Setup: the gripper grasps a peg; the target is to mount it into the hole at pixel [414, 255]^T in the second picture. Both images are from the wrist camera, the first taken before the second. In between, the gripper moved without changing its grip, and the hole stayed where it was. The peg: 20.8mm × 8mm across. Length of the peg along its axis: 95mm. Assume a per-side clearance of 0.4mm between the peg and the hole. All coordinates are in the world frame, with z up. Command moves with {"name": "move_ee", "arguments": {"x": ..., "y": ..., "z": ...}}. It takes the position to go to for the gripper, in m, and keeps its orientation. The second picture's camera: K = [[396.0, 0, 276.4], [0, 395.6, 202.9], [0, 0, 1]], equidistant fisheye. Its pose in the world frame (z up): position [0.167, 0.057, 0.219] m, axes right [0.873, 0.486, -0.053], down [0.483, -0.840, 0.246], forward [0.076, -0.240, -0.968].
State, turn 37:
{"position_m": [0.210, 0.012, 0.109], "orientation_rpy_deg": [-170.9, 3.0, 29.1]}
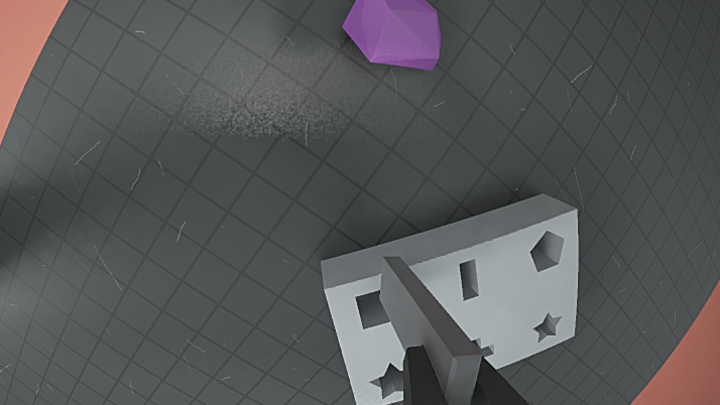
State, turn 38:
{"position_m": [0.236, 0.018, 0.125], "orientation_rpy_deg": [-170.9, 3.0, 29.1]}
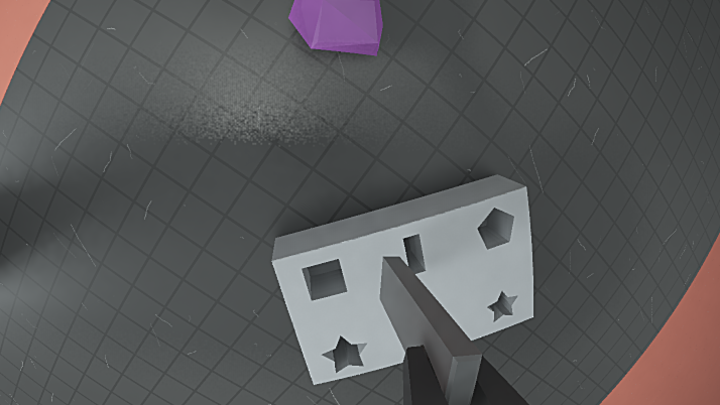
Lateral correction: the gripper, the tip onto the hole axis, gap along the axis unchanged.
{"name": "move_ee", "arguments": {"x": 0.249, "y": 0.030, "z": 0.125}}
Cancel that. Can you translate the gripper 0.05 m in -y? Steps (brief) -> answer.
Now at [0.236, 0.018, 0.125]
Move by [0.000, -0.050, 0.000]
x: 0.236 + 0.000 = 0.236
y: 0.018 - 0.050 = -0.032
z: 0.125 + 0.000 = 0.125
=> {"name": "move_ee", "arguments": {"x": 0.236, "y": -0.032, "z": 0.125}}
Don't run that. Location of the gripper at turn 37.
[0.210, 0.012, 0.109]
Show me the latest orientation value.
[-170.9, 3.0, 29.1]
